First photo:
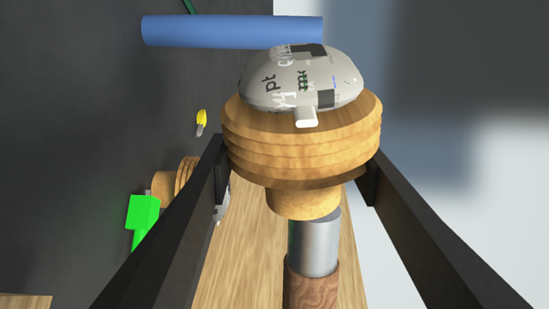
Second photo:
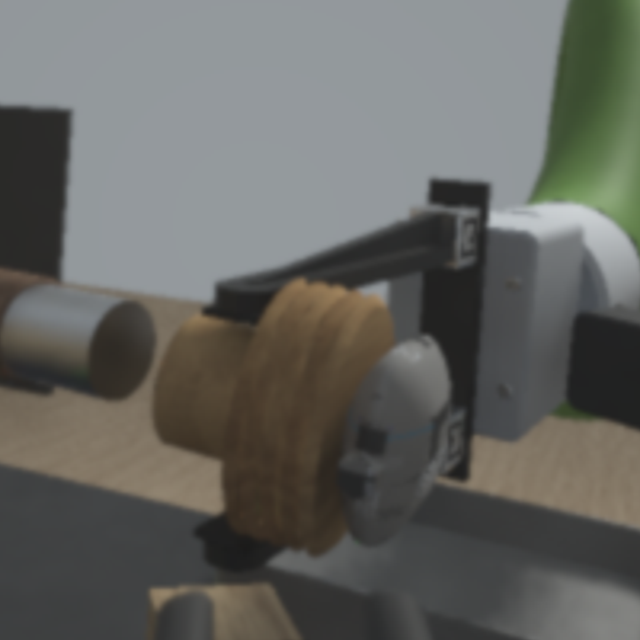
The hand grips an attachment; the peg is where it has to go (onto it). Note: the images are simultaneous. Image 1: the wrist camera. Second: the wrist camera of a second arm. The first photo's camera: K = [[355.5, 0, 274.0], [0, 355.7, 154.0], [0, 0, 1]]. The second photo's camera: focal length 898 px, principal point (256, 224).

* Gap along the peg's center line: 1.08 cm
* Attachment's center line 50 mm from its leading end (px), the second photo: (401, 437)
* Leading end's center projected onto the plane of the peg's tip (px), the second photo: (148, 370)
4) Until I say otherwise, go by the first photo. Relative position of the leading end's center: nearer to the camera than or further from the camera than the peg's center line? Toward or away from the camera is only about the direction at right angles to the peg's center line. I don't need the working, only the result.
Nearer
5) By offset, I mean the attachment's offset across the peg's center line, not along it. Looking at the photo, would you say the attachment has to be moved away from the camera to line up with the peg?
Yes
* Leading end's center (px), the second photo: (185, 379)
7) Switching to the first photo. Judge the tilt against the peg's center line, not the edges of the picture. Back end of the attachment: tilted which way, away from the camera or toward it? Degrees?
Toward the camera, 10°
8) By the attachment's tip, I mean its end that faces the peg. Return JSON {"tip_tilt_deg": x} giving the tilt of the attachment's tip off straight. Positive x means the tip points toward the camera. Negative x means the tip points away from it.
{"tip_tilt_deg": -10}
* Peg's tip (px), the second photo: (123, 351)
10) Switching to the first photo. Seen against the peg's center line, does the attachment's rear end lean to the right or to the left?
Left
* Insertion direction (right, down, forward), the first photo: [-0.01, 0.94, 0.35]
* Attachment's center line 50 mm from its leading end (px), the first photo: (298, 74)
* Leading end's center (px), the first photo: (302, 196)
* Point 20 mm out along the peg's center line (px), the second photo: (195, 367)
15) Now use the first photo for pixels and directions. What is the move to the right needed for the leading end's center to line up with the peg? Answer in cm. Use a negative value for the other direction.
0.52
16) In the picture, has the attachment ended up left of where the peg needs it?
Yes
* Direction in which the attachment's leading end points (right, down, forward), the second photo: [-0.91, -0.17, 0.38]
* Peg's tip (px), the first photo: (314, 209)
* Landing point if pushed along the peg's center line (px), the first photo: (301, 219)
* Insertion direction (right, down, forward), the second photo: [-0.83, -0.10, 0.54]
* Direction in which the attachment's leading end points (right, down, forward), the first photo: [0.07, 0.86, 0.50]
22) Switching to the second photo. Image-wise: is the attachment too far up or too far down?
Too far down
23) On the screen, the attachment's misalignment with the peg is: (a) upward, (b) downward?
(b) downward
